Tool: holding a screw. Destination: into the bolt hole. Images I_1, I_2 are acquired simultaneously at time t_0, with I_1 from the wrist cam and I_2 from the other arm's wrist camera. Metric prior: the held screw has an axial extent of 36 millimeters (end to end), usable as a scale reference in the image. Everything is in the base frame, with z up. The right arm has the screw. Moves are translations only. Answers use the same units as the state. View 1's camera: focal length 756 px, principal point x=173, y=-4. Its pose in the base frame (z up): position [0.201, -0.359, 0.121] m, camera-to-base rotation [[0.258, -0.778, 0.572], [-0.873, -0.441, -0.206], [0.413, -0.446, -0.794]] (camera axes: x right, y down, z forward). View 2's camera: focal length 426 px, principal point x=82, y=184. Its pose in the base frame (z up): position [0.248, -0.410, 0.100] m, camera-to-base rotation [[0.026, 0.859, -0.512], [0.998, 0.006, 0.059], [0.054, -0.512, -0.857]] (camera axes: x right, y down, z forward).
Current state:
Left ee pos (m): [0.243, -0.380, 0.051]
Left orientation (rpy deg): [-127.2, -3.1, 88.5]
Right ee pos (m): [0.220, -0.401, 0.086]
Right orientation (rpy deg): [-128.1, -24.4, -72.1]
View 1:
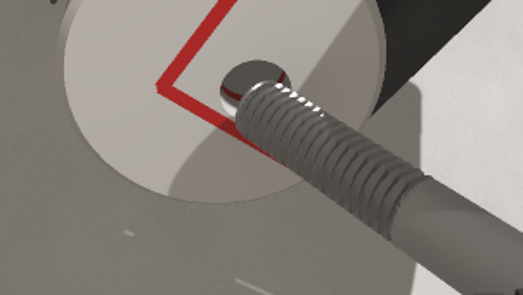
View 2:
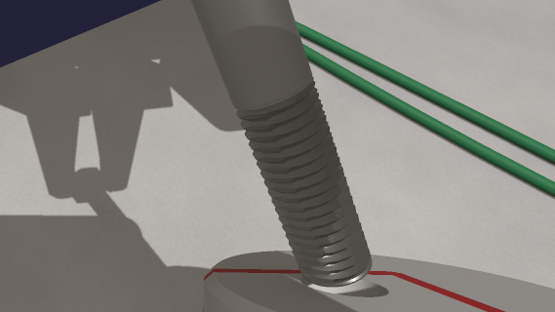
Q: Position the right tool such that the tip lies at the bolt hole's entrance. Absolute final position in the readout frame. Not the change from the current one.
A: [0.222, -0.401, 0.086]

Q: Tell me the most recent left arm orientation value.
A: [-127.2, -3.1, 88.5]
